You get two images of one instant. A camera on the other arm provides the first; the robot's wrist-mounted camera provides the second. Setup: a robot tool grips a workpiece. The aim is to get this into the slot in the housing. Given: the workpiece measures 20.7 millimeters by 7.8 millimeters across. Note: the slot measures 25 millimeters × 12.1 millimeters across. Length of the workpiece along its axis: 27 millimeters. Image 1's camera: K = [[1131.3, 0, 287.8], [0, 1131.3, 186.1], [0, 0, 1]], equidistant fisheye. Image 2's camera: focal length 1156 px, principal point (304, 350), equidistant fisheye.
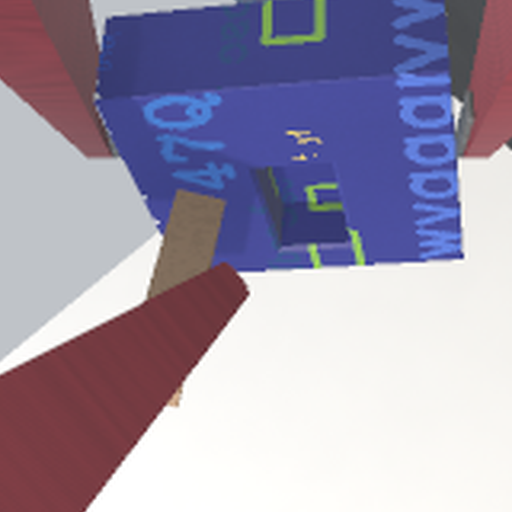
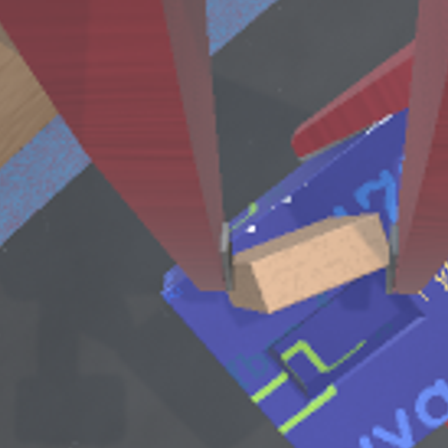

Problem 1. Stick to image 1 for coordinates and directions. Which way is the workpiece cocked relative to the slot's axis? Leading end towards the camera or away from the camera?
Away
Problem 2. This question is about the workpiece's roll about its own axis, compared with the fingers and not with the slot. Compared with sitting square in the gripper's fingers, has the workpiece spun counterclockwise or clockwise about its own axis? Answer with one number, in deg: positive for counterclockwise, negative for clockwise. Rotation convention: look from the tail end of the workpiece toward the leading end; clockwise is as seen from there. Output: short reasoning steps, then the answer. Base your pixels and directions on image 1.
Across its leading end, its midline runs from (169, 233) to (216, 244)
Square in the fingers, that would run from (172, 227) to (213, 250)
So it's rolled about 21° counterclockwise
So: 21
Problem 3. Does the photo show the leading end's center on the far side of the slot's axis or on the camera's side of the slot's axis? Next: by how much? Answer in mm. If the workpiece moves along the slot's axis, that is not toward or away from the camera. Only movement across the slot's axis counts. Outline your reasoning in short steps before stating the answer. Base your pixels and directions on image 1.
Image 1: leading end at (192, 239), slot at (305, 210)
Image 2: leading end at (280, 261), slot at (344, 335)
Let g be the gap along the axis, d the offset away from image 1's camera, and s the offset to the right in image 1
s ≈ -18.0 mm
In image 1 it looks 5.1 mm out along the axis: 0.85 g + 0.52 d + 0.03 s = 5.1
In image 2 it looks -5.9 mm across the axis (right is positive): -0.99 d + 0.1 s = -5.9
Solving: g = 4.1 mm, d = 4.1 mm
So: Far side, 4.1 mm
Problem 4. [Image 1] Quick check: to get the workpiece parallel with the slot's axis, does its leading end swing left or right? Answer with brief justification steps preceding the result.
Leading end at (192, 239)
10 mm back along its center line: (181, 282)
If it were straight, that would be at (188, 293)
The difference has a component of 7.1 px left
At about 6.31 px/mm, that's 7.1 / 6.31 = 1.1 mm
Its tail end leans asin(1.1 / 10) = 6° that way, so its leading end points right
So: Left
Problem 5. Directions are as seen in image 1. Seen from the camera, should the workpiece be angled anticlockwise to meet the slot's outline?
Yes
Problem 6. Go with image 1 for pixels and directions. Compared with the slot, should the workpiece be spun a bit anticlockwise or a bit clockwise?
anticlockwise
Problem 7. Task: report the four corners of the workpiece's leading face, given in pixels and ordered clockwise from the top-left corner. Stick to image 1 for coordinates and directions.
(177, 187), (226, 199), (207, 286), (162, 275)
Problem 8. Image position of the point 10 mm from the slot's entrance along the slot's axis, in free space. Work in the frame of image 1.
(303, 264)
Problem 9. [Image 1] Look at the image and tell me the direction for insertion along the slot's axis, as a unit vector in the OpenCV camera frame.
[0.03, -0.84, 0.54]
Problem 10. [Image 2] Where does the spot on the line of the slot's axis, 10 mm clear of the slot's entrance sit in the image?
(350, 352)
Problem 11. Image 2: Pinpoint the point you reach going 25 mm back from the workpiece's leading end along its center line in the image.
(321, 262)
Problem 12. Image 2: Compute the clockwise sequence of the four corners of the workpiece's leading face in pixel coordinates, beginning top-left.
(215, 261), (327, 218), (343, 261), (231, 305)
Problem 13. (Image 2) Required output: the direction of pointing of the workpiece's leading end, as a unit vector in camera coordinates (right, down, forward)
[-0.27, -0.08, 0.96]
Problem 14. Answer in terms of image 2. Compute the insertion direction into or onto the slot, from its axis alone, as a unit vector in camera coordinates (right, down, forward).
[-0.07, -0.31, 0.95]
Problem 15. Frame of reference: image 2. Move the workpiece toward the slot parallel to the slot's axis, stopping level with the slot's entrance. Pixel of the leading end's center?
(278, 255)
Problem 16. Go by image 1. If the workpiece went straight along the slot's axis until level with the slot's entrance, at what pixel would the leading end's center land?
(194, 217)
